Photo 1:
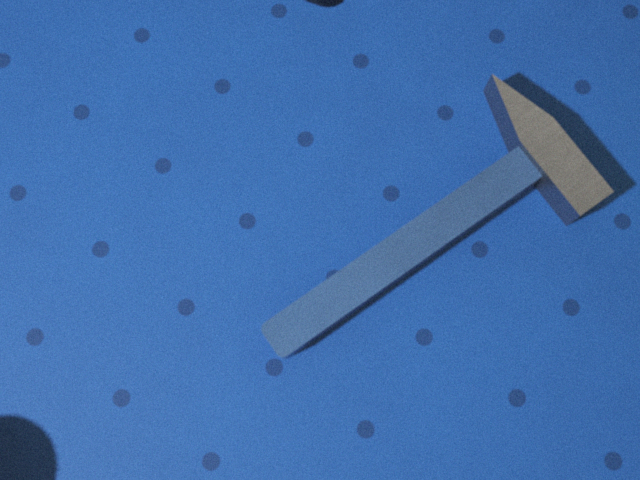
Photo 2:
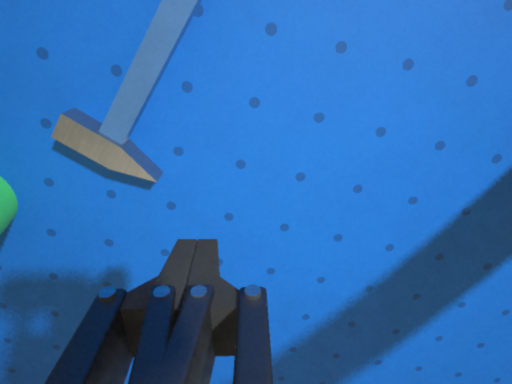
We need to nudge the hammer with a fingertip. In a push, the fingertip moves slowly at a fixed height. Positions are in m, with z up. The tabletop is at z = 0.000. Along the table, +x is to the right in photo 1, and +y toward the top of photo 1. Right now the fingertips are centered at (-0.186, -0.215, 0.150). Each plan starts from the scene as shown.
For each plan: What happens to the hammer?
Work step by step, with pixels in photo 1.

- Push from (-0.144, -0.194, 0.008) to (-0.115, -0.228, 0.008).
Center of mass: (531, 167)
Path: (451, 56) to (513, 120)
Looking along the push, its line passes 0.011 m left of the center of mass.
Pushing on the left turns it clockwise.
Answer: It slides, and turns clockwise by about 20° (seen from above).

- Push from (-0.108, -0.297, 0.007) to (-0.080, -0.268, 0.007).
Center of mass: (531, 167)
Path: (537, 259) to (592, 199)
Looking along the push, its line passes 0.031 m right of the center of mass.
Pushing on the right turns it counterclockwise.
Answer: It slides, and turns counterclockwise by about 30° (seen from above).
